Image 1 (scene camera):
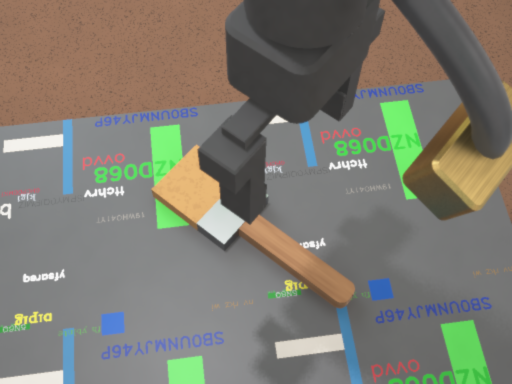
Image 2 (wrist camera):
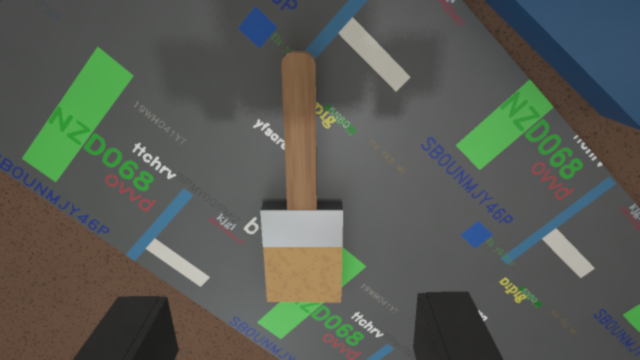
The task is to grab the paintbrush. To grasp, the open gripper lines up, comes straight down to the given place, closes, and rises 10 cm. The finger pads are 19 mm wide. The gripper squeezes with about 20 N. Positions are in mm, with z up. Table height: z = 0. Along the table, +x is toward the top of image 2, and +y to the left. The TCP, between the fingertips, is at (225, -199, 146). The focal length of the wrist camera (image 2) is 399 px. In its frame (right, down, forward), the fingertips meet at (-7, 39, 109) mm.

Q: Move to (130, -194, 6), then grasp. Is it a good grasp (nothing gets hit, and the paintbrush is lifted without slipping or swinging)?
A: Yes

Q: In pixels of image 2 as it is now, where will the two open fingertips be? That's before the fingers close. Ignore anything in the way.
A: (256, 284) and (352, 283)

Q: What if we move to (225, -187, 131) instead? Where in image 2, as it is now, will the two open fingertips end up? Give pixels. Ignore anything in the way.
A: (153, 288) and (367, 285)

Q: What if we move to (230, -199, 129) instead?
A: (190, 271) and (404, 268)
